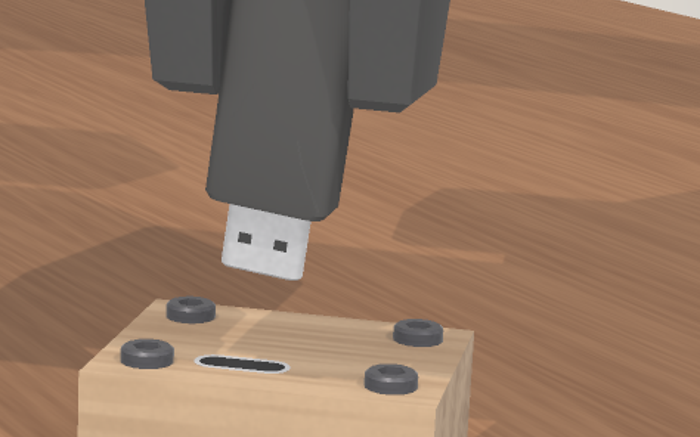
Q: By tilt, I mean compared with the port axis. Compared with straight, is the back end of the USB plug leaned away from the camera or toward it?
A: Toward the camera
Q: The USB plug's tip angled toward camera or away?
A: away
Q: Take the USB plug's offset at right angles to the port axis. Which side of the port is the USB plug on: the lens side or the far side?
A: the lens side
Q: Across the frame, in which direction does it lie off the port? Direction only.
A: right
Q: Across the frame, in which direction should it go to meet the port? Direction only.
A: left
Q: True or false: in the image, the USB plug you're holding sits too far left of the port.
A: False
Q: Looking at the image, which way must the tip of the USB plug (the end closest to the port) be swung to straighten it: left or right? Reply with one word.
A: right
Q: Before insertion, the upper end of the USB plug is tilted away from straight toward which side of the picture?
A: Right
